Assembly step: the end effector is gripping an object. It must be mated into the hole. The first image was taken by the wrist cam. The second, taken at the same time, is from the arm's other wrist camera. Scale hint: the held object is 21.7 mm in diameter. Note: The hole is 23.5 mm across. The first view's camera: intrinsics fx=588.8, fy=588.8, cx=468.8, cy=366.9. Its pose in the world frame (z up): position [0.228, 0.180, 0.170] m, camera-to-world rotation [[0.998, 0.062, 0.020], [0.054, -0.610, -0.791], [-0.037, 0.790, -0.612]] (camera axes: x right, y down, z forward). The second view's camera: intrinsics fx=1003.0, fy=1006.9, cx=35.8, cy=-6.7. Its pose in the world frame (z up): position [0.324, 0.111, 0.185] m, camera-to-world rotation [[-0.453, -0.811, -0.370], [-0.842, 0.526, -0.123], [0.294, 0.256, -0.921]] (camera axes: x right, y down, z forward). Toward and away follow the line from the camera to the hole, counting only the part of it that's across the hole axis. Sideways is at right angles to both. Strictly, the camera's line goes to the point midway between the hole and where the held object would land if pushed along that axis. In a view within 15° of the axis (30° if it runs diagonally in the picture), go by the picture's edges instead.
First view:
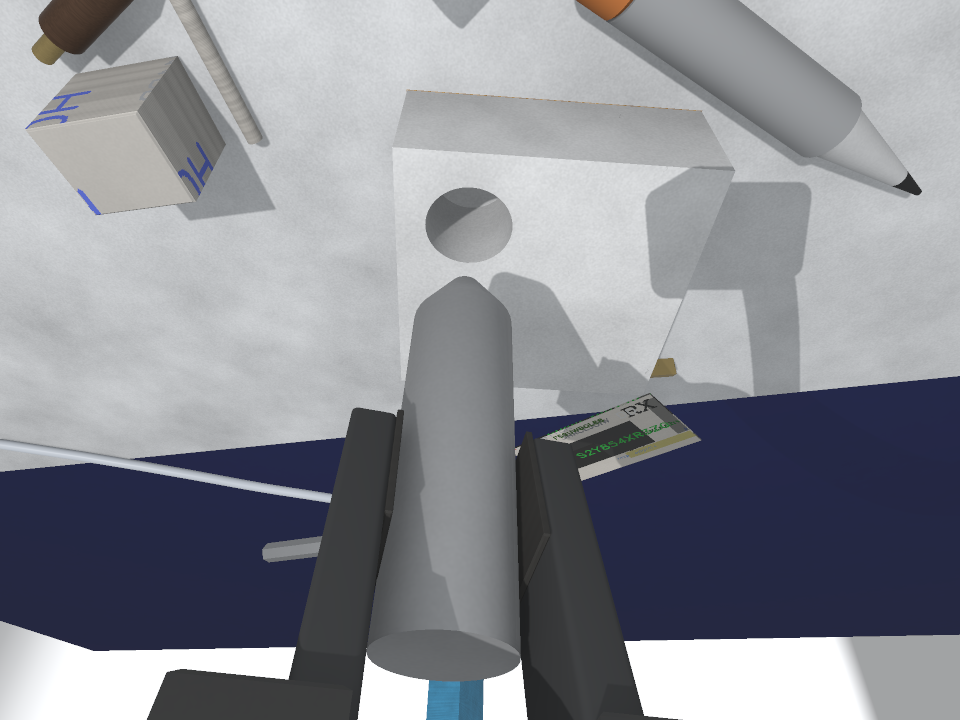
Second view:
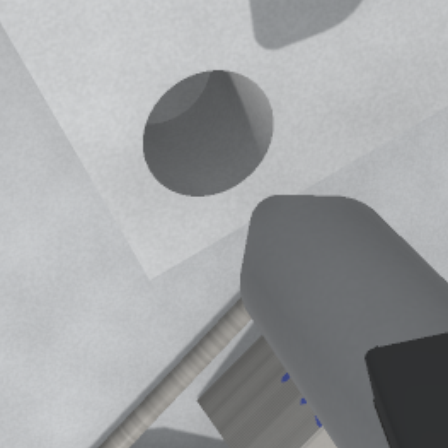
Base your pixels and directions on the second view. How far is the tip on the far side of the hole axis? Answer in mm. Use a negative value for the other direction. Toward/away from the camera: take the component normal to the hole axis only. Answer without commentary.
0.0
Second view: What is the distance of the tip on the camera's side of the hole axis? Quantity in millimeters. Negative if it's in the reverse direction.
0.0
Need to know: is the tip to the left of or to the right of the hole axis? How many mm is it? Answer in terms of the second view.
Left, 0.4 mm
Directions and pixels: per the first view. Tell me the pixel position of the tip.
x=464, y=288
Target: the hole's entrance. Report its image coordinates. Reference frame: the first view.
x=468, y=227
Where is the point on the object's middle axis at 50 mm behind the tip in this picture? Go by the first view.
x=454, y=465
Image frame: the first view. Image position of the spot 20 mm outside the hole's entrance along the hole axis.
x=466, y=272
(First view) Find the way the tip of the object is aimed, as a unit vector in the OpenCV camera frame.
[0.03, -0.72, 0.69]
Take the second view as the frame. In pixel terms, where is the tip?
x=274, y=218
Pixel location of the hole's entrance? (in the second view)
x=208, y=134
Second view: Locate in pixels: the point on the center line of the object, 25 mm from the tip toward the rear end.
x=362, y=324
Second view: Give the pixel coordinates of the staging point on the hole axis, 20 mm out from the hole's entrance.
x=257, y=192
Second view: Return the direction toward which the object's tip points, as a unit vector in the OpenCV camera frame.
[-0.21, -0.31, 0.93]
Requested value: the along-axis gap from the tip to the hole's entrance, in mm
26.9 mm
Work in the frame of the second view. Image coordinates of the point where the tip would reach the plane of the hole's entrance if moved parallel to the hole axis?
x=207, y=136
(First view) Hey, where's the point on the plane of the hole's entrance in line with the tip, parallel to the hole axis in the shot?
x=468, y=225
